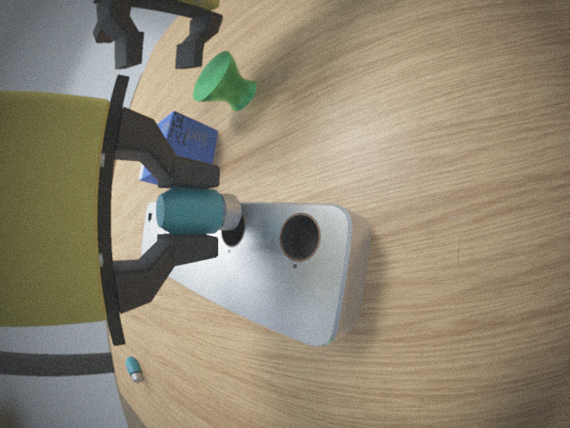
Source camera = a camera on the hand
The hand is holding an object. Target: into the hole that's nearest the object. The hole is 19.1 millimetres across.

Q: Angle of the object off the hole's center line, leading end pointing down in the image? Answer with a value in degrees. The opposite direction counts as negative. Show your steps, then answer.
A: Leading end at (235, 212)
30 mm back along its center line: (182, 211)
If it were straight, that would be at (186, 201)
The difference has a component of 10.2 px down in the image
At about 2.19 px/mm, that's 10.2 / 2.19 = 4.7 mm
Its back end leans asin(4.7 / 30) = 9° that way, so its leading end points up in the image
Final answer: -9

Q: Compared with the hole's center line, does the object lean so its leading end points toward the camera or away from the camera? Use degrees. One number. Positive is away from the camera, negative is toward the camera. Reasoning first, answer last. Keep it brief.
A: If it were straight, the object would be seen about 50° from end-on
It's seen about 56° from end-on
Its back end leans 56 - 50 = 6° away from the camera, so its leading end points toward the camera
Final answer: -6

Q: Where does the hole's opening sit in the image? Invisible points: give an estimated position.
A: (232, 228)

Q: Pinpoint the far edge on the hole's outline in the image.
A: (221, 226)

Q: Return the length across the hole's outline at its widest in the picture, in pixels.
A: 35

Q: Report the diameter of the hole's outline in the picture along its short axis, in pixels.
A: 22

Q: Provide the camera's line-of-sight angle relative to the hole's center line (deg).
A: 50

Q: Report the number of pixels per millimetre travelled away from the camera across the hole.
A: 1.2

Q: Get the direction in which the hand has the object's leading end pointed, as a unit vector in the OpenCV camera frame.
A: [0.70, 0.01, 0.72]

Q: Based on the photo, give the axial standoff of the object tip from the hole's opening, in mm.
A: 1.4

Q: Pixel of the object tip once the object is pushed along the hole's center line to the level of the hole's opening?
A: (236, 212)
